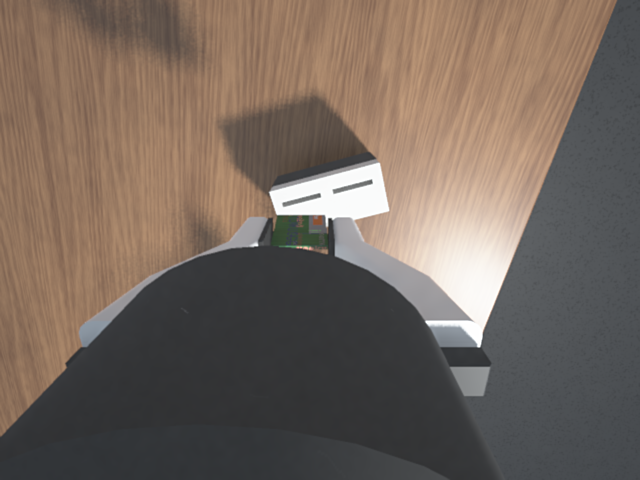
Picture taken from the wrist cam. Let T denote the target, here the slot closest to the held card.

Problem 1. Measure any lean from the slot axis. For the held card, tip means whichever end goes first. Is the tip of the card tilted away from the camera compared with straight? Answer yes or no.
no
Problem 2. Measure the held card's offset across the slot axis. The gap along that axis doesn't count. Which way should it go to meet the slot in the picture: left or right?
Left
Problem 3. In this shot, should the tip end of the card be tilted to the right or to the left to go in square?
It should be tilted to the right.
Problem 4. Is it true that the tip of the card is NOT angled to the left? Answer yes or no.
no
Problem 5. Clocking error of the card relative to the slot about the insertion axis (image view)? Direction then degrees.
CW 15.0 deg
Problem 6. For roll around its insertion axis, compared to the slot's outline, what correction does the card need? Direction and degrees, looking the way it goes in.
Counterclockwise 15.0°
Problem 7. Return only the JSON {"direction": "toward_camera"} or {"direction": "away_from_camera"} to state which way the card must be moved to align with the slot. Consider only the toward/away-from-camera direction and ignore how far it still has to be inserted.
{"direction": "away_from_camera"}
